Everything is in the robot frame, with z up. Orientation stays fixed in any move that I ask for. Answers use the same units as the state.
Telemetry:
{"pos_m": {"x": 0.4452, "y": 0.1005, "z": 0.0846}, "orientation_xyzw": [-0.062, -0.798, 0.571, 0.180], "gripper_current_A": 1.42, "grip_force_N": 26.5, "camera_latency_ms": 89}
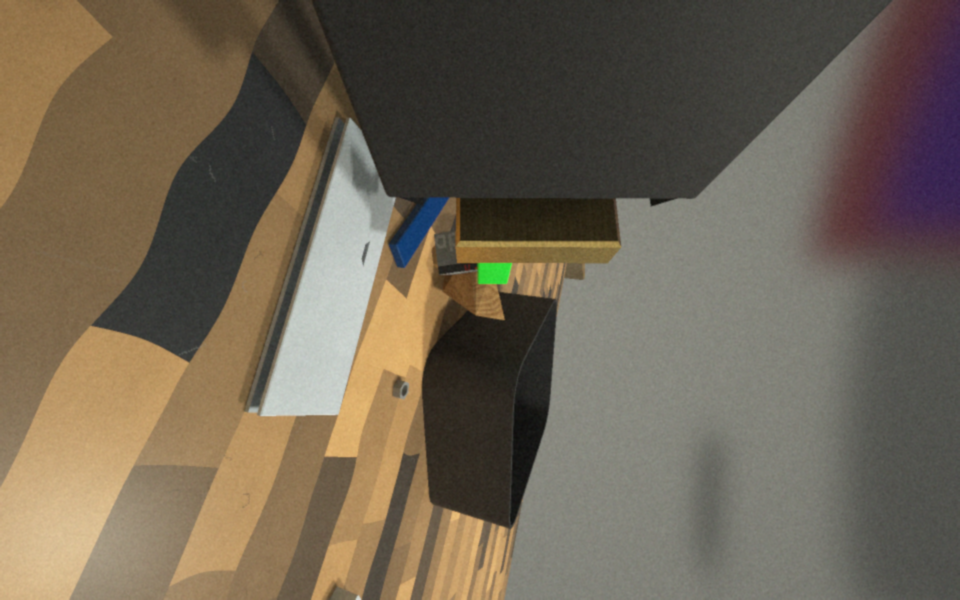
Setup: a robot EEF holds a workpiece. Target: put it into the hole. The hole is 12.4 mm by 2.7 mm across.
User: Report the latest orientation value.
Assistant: [-0.062, -0.798, 0.571, 0.180]
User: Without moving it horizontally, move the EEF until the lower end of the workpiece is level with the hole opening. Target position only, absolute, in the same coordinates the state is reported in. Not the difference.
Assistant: {"x": 0.4452, "y": 0.1005, "z": 0.0552}
